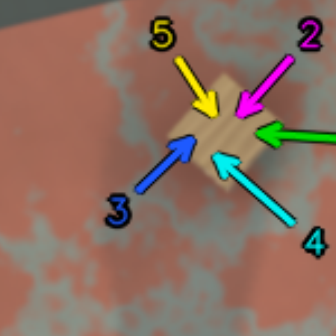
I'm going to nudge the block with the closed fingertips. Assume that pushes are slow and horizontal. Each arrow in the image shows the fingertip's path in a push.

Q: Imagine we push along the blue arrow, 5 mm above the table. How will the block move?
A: It slides, and turns clockwise by about 25° (seen from above).
